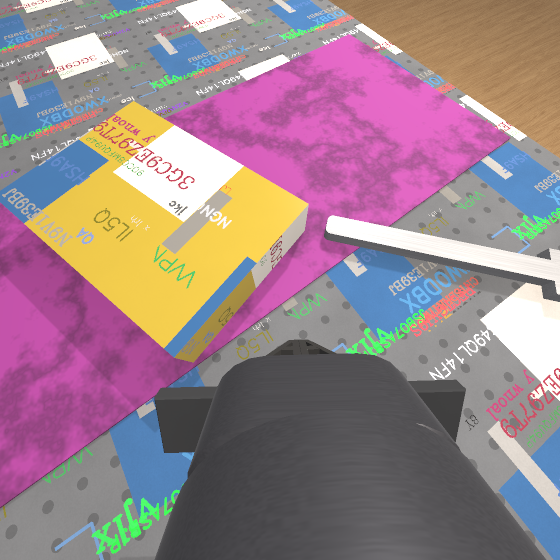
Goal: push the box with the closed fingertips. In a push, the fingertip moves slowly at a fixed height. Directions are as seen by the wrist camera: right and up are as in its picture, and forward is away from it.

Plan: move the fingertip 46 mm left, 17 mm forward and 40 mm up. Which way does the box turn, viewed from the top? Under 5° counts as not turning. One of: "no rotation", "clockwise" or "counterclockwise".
no rotation
